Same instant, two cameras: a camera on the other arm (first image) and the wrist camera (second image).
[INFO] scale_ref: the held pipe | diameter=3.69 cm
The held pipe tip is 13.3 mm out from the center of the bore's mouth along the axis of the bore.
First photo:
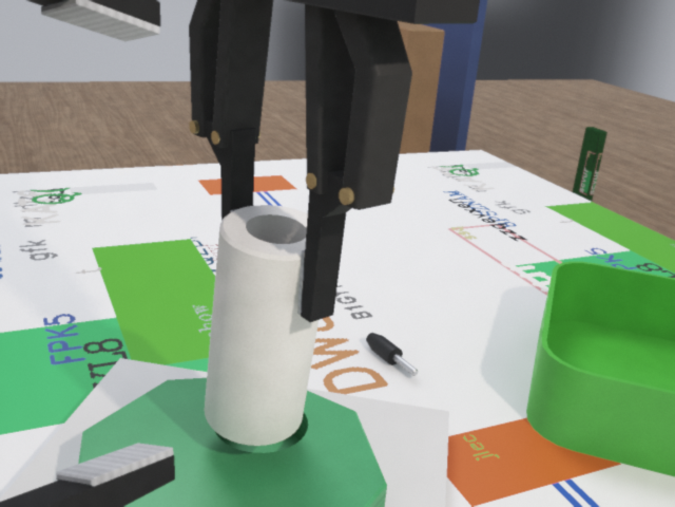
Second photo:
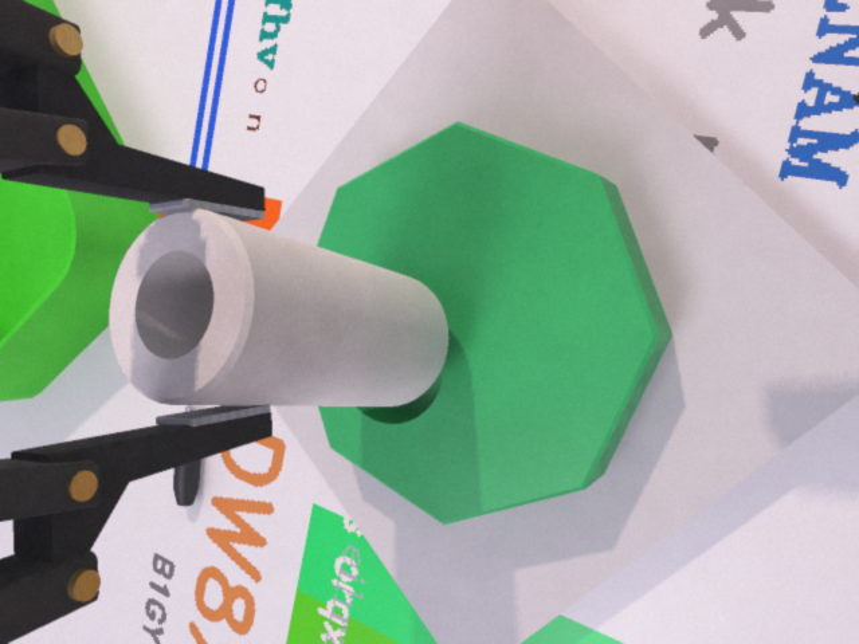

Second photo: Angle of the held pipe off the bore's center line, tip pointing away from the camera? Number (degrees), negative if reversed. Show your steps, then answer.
Tip at [389, 340]
50 mm back along its center line: [270, 320]
If it were straight, that would be at [269, 349]
The difference has a component of 3.1 px towards the camera
At about 3.56 px/mm, that's 3.1 / 3.56 = 0.9 mm
Its back end leans asin(0.9 / 50) = 1° that way, so its tip points away from the camera
Answer: 1

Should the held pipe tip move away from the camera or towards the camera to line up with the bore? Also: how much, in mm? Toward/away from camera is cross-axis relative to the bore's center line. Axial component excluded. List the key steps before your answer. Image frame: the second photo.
The second photo: tip at [389, 340], bore at [389, 361]
The first photo: tip at [253, 410], bore at [260, 422]
Let g be the gap along the axis, d the offset away from the second photo's camera, and s the offset downward in the second photo
s ≈ -6.3 mm
In the second photo it looks -0.9 mm out along the axis: 0.53 g + 0.85 d + 0.02 s = -0.9
In the first photo it looks 4.4 mm out along the axis: 0.81 g + 0.38 d + 0.45 s = 4.4
Solving: g = 13.2 mm, d = -9.2 mm
Answer: 9.2 mm away

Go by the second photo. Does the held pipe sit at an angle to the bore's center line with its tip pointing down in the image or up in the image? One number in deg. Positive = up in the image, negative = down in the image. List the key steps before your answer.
Tip at [389, 340]
50 mm back along its center line: [270, 320]
If it were straight, that would be at [269, 349]
The difference has a component of 28.6 px up in the image
At about 4.59 px/mm, that's 28.6 / 4.59 = 6.2 mm
Its back end leans asin(6.2 / 50) = 7° that way, so its tip points down in the image
Answer: -7

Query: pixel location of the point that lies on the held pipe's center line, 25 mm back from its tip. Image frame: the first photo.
[260, 356]

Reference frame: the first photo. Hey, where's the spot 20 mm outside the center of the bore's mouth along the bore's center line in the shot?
[262, 379]

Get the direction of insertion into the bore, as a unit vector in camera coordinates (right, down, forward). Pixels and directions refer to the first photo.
[-0.07, 0.92, 0.39]

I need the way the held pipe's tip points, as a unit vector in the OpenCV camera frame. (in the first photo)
[-0.15, 0.87, 0.48]

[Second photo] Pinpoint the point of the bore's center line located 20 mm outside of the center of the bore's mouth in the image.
[351, 366]

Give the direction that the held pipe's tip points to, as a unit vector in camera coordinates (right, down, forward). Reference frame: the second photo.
[0.47, 0.11, 0.88]

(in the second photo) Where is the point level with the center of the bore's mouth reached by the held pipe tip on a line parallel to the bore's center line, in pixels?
[412, 338]

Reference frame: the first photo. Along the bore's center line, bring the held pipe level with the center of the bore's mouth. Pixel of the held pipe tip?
[252, 439]
